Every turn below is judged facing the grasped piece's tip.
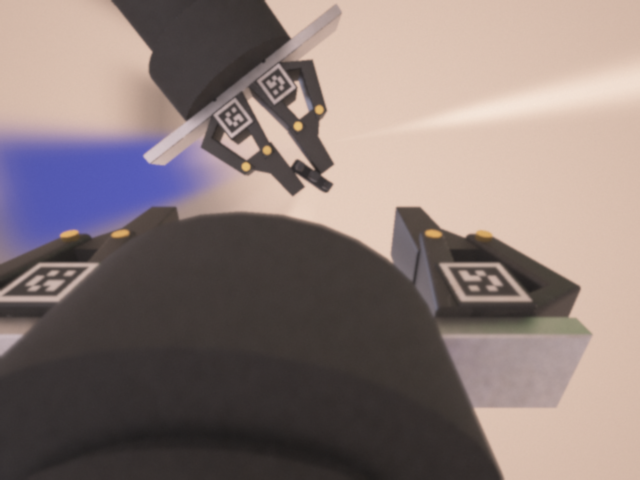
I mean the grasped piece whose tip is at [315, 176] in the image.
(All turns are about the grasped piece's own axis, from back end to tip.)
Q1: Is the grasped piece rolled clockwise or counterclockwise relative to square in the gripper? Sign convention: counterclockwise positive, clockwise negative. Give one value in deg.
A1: 18
